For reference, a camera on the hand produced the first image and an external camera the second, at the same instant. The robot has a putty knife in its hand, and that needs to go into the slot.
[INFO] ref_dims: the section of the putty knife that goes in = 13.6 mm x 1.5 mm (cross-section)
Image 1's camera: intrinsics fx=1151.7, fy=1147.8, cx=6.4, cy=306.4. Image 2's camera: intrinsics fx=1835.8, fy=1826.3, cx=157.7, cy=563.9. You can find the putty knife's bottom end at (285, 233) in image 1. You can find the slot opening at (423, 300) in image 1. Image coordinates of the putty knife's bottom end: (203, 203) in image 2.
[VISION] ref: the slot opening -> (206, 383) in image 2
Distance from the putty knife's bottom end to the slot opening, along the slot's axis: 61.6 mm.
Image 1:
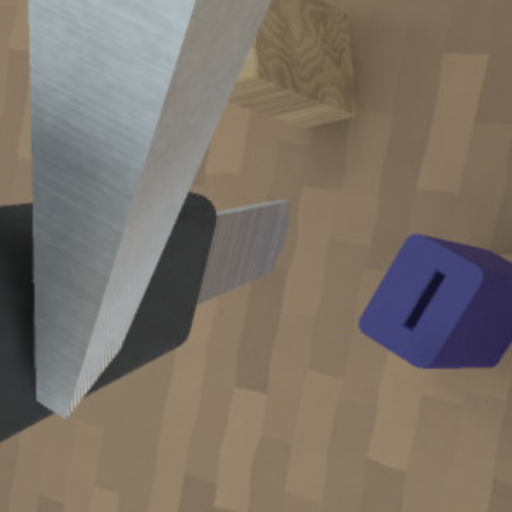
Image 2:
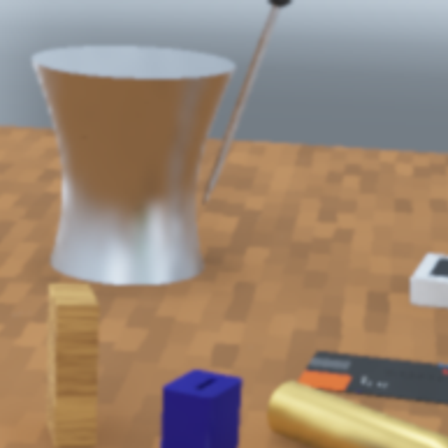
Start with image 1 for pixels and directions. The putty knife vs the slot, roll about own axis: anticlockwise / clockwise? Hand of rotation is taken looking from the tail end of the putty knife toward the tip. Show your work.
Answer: Across its tip, its midline runs from (282, 244) to (287, 222)
Matched to the slot, that would run from (279, 243) to (290, 223)
So it's rolled about 14° anticlockwise
Answer: Anticlockwise
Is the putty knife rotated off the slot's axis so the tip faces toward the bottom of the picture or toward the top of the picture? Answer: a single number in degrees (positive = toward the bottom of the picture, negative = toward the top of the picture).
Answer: -7
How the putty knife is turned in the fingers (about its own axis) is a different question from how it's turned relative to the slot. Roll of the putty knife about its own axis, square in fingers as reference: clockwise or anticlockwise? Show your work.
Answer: Across its tip, its midline runs from (282, 244) to (287, 222)
Square in the fingers, that would run from (279, 243) to (290, 223)
So it's rolled about 14° anticlockwise
Answer: Anticlockwise
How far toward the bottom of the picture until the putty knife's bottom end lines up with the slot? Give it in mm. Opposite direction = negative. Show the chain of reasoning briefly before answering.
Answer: Tip at (285, 233), slot at (423, 300)
Gap along the axis ≈ 61.6 mm
Pushed straight in, it lands at (410, 256)
Its miss has a component of 41.3 px toward the top of the picture
Scale that way ≈ 4.33 px/mm
Offset = 41.3 / 4.33 = 9.5 mm
Answer: +9.5
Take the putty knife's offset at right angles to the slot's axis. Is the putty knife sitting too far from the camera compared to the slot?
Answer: Yes
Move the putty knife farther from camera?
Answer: No
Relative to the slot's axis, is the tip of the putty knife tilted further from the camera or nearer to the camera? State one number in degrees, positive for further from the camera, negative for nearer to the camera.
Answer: +17
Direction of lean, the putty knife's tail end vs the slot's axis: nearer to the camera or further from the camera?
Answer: Nearer
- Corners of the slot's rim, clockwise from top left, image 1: (435, 270), (444, 275), (411, 329), (403, 324)
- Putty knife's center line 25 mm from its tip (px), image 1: (255, 242)
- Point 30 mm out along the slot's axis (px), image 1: (369, 294)
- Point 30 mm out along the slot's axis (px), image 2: (210, 300)
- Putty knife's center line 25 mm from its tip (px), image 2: (228, 137)
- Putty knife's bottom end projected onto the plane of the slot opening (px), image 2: (195, 374)
